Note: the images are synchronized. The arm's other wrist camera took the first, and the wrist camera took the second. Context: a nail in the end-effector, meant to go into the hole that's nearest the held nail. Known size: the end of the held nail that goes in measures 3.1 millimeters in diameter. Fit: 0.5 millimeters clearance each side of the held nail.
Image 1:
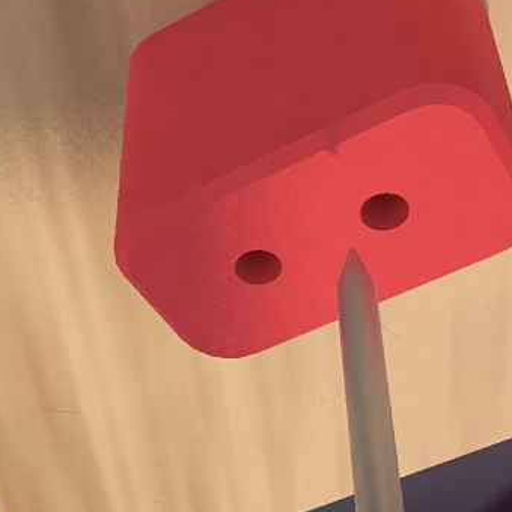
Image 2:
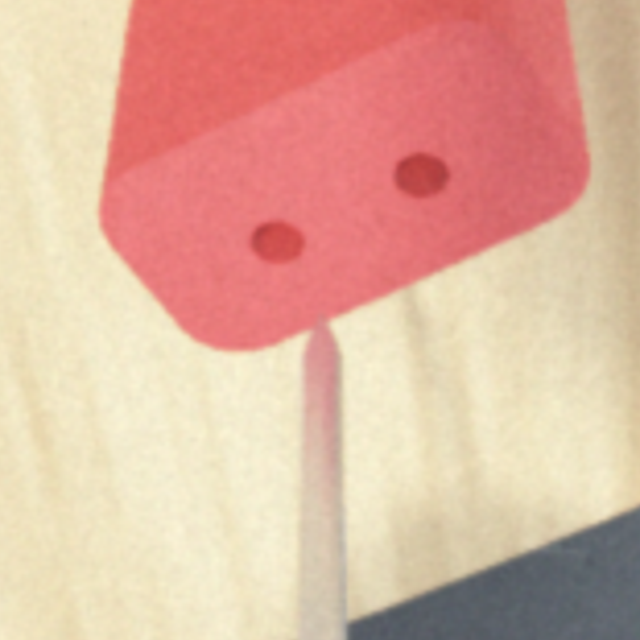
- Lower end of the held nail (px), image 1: (351, 249)
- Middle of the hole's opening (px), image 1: (384, 212)
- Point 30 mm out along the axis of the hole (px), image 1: (428, 510)
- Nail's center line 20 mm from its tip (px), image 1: (373, 448)
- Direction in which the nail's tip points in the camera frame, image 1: [0.00, -0.68, 0.74]
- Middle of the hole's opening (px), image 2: (277, 242)
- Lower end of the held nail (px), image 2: (322, 314)
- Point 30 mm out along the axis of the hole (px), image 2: (265, 539)
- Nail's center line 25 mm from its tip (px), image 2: (322, 574)
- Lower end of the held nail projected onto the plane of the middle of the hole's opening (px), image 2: (322, 259)
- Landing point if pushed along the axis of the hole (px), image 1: (345, 197)
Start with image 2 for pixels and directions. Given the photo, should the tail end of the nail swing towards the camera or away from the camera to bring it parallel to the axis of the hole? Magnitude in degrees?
Towards, 1°
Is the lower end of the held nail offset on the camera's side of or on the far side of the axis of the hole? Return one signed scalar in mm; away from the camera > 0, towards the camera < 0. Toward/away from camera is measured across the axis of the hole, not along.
+1.5
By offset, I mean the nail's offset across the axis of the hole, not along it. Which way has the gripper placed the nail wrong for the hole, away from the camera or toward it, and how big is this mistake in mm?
Away from the camera, 1.5 mm.
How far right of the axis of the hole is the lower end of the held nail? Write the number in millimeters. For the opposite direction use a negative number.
+3.4
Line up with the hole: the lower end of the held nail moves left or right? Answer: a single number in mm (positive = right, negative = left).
-3.4
